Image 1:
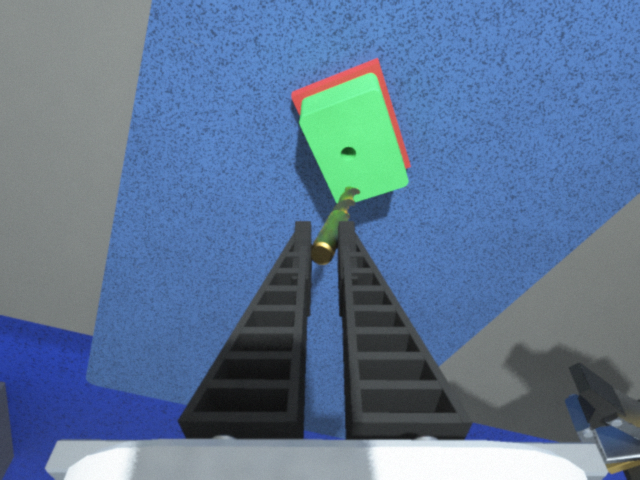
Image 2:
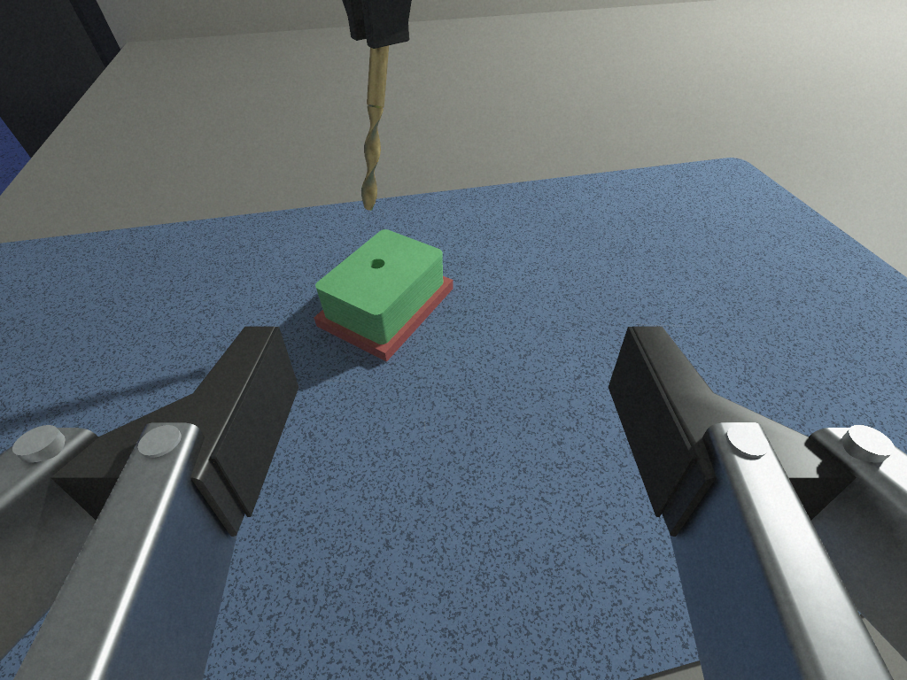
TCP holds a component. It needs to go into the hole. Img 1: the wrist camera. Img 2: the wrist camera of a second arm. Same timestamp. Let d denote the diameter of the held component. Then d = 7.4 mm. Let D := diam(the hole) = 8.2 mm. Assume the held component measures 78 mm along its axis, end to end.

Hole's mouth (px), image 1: [348, 153]
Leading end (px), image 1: [352, 190]
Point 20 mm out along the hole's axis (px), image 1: [350, 174]
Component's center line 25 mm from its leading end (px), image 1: [345, 205]
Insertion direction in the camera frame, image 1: [0.01, -0.66, 0.75]
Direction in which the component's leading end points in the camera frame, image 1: [0.19, -0.35, 0.92]
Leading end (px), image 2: [368, 208]
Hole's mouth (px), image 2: [377, 263]
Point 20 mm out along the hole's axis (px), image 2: [371, 231]
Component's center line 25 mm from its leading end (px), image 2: [372, 151]
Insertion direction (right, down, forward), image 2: [0.01, 0.66, 0.75]
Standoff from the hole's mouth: 33.4 mm
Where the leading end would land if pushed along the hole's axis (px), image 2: [377, 264]
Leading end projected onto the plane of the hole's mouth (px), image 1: [349, 153]
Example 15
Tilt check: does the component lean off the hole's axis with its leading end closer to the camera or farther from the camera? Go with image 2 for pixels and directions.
Closer
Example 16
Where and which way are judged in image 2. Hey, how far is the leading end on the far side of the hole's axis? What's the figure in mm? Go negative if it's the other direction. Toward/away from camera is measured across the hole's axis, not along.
-0.6
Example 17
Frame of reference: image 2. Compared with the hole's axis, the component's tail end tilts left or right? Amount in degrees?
14° right
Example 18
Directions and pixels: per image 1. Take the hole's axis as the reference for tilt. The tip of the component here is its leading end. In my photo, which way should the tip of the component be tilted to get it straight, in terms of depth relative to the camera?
Toward the camera
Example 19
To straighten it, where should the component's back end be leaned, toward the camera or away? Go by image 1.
It should be leaned away from the camera.
